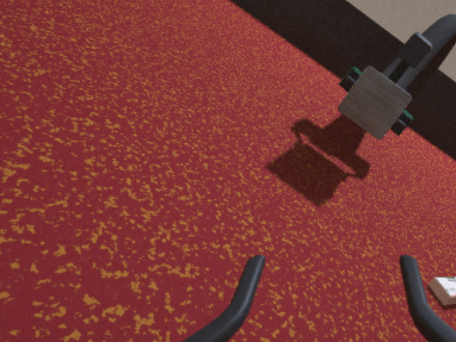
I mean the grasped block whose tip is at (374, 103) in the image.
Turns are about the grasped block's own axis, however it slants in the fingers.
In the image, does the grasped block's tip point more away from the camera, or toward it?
toward
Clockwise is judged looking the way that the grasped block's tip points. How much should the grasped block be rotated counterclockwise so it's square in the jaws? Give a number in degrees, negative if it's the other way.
5
